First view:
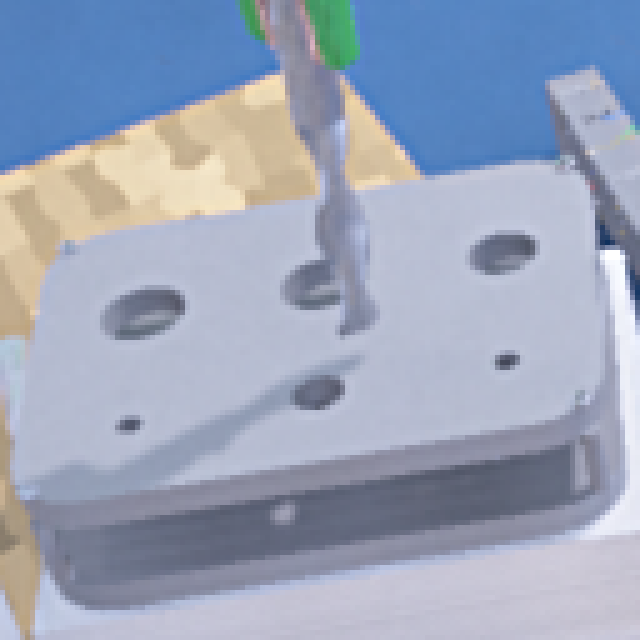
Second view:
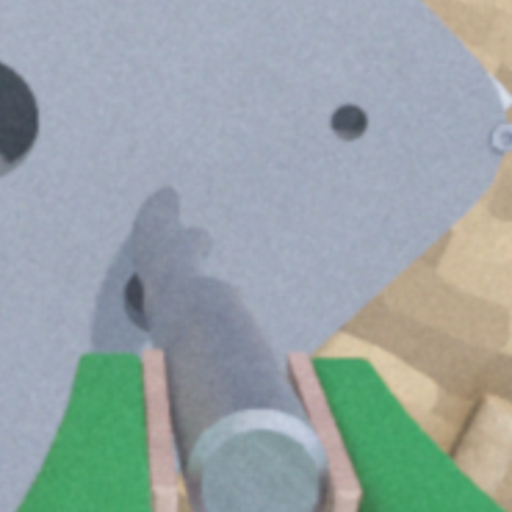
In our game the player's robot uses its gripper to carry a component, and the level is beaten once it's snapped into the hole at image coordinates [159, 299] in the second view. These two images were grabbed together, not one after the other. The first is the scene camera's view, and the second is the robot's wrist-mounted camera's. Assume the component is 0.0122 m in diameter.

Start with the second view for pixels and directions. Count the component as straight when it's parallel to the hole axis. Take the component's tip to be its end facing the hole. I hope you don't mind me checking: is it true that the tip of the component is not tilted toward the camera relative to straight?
Yes

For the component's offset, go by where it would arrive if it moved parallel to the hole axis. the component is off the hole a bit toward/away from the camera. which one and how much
toward, 15.9 mm

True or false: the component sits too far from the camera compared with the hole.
False

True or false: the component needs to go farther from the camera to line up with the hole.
True

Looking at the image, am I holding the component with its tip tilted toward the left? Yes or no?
Yes

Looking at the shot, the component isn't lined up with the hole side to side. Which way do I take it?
Left
